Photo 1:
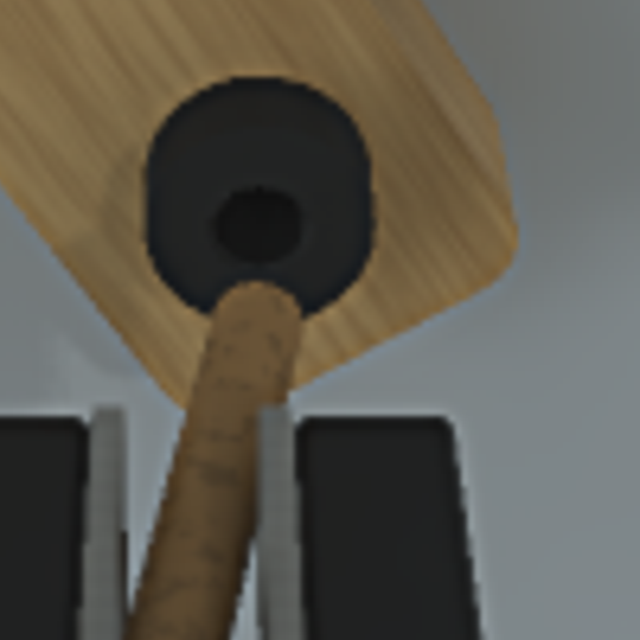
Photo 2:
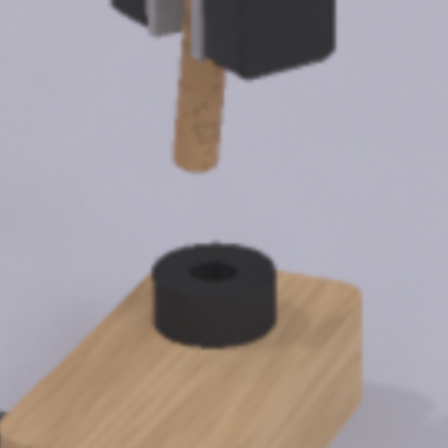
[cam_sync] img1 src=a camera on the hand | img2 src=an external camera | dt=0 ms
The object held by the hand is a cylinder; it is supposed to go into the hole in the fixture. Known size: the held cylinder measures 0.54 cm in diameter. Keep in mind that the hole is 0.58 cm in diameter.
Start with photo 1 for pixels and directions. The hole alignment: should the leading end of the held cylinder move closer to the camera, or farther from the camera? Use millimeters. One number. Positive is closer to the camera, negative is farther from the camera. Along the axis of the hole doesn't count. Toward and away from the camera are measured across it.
-2.7
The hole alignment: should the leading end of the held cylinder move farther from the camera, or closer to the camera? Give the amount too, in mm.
2.7 mm farther
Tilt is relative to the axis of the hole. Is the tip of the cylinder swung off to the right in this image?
Yes.
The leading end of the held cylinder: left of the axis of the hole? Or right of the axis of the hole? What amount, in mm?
0.2 mm left
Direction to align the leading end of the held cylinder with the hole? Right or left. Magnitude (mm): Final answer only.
0.2 mm right
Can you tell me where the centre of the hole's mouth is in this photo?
[260, 229]
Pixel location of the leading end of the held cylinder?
[259, 317]
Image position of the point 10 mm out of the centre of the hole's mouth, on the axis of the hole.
[263, 313]
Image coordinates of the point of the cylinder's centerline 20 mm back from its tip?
[208, 515]
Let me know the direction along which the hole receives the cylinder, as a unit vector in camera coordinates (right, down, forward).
[0.00, -0.58, 0.82]
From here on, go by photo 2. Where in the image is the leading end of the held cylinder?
[194, 163]
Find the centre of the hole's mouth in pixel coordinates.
[214, 269]
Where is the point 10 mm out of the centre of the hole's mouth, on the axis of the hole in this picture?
[212, 193]
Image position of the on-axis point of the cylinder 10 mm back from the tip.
[201, 89]
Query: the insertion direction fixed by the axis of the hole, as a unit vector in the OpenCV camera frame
[-0.01, 0.90, 0.43]
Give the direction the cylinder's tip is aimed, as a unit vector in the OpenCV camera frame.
[-0.11, 0.84, 0.54]
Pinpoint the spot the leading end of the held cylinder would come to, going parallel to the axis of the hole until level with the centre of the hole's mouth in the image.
[197, 275]
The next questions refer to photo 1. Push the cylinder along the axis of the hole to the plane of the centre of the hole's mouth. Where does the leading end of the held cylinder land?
[255, 193]
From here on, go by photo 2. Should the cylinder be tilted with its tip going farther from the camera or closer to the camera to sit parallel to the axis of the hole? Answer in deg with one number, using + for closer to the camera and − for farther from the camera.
7.4
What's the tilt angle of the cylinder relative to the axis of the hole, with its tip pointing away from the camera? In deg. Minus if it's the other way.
7.4
